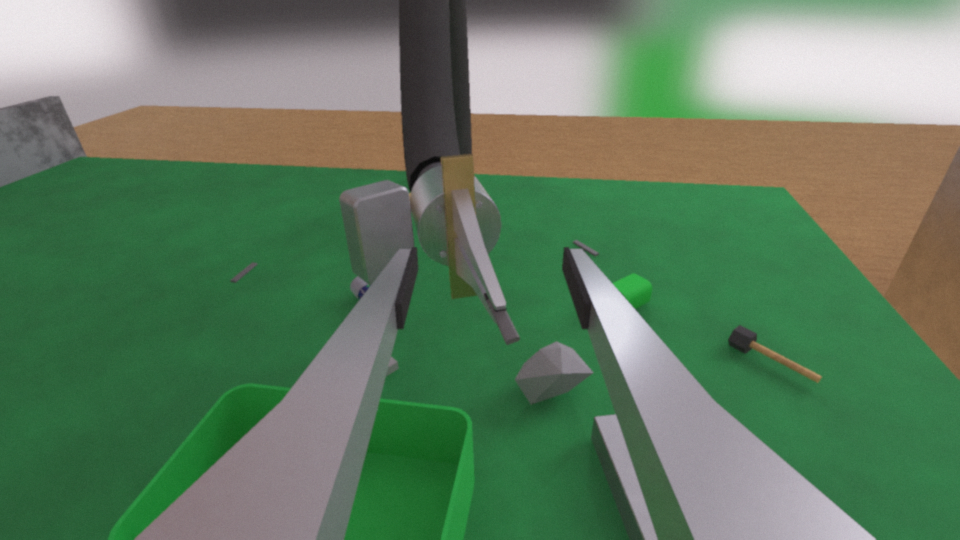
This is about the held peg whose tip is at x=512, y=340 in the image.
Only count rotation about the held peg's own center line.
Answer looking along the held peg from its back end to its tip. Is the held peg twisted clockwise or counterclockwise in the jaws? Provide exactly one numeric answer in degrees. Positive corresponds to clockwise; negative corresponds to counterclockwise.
13.1
